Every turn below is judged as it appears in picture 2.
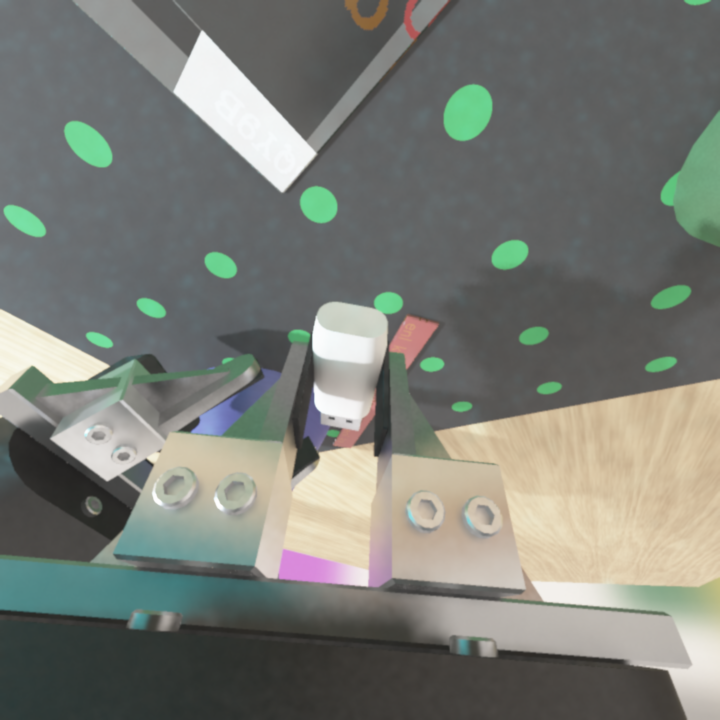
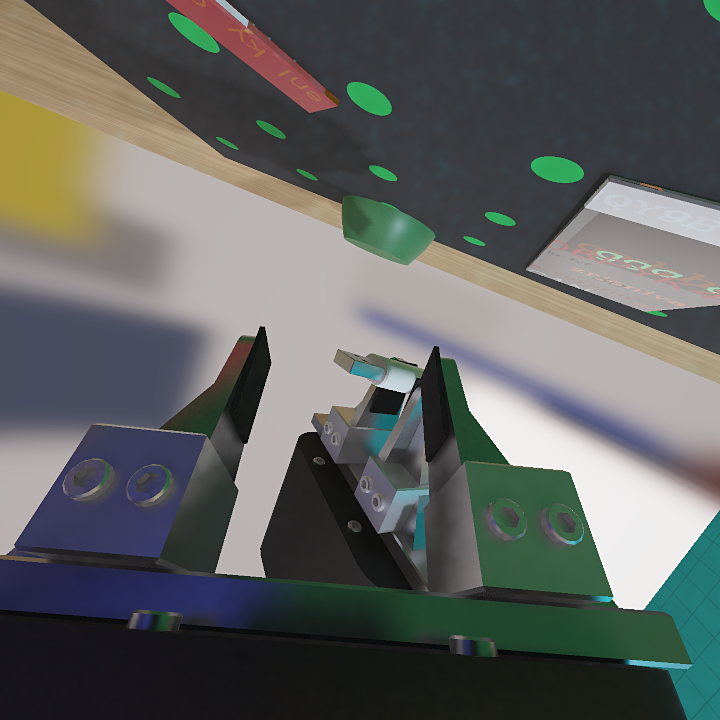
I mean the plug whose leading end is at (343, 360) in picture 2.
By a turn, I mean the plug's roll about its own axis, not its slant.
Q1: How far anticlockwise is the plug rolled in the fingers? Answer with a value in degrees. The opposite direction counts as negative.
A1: +5
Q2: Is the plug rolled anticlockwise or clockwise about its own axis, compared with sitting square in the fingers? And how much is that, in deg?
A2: Anticlockwise, 5 deg
